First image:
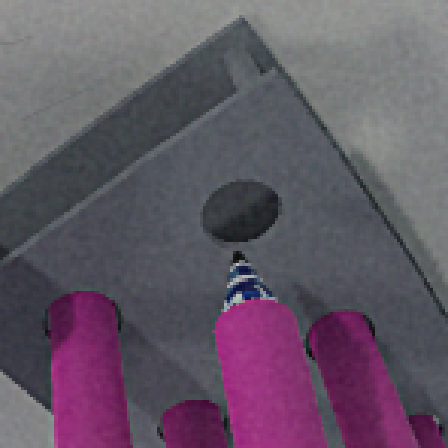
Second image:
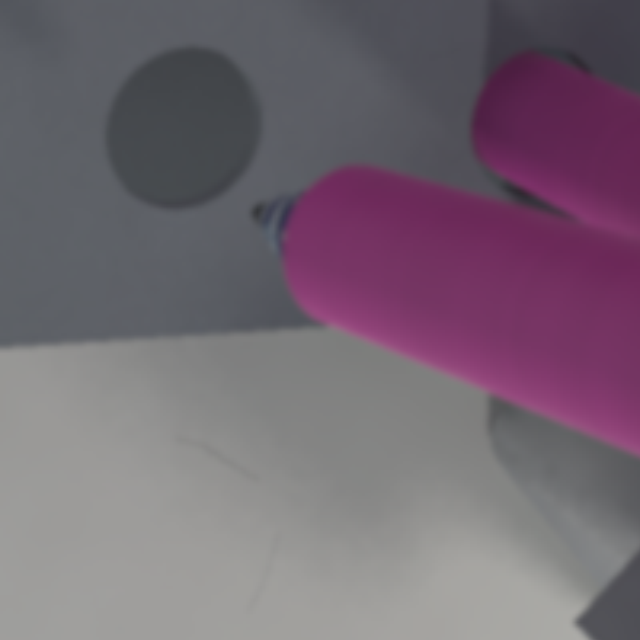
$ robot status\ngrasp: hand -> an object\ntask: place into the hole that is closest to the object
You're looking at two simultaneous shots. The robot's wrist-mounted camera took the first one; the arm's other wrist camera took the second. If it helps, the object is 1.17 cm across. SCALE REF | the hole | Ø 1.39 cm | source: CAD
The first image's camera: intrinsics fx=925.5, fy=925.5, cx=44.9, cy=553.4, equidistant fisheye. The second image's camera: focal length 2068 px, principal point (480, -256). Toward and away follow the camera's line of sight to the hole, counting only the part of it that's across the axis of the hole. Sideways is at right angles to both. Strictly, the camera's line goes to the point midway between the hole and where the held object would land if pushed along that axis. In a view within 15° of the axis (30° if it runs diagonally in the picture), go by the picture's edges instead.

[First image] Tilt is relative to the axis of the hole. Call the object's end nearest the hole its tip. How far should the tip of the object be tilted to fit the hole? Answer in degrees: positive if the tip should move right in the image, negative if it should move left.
-3°
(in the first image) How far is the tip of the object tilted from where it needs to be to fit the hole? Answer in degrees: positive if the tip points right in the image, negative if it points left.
+3°
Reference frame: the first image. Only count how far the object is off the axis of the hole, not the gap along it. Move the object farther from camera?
Yes
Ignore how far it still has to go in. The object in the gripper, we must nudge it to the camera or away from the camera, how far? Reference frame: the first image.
Away from the camera, 2.8 mm.
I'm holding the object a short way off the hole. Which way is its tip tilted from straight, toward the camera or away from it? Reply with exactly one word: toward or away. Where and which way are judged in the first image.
toward
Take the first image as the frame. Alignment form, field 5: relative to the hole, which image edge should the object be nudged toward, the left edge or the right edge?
Right edge
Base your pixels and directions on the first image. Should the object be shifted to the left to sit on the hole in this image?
No
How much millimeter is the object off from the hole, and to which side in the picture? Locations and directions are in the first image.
2.7 mm to the left
